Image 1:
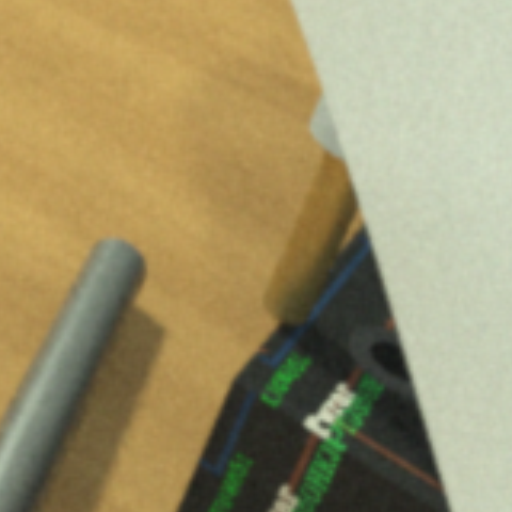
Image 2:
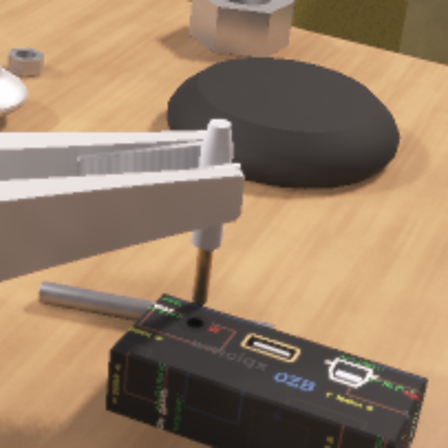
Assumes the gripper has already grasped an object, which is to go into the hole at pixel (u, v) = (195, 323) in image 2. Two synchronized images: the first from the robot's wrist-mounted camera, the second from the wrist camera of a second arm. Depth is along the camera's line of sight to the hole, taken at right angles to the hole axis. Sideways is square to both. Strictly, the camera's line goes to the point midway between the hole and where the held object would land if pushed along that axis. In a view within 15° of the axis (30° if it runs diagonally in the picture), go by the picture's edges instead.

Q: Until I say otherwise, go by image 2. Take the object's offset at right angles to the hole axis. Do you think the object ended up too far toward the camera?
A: No
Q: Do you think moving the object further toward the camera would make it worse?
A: No
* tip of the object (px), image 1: [283, 313]
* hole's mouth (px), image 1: [397, 361]
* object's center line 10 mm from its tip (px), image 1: [323, 221]
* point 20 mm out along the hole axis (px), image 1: [491, 168]
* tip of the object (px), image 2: [199, 302]
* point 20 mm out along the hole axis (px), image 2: [202, 255]
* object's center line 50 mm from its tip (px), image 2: [219, 125]
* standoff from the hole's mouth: 0.2 mm
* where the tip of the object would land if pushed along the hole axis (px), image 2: [199, 302]
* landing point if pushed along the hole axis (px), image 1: [282, 315]
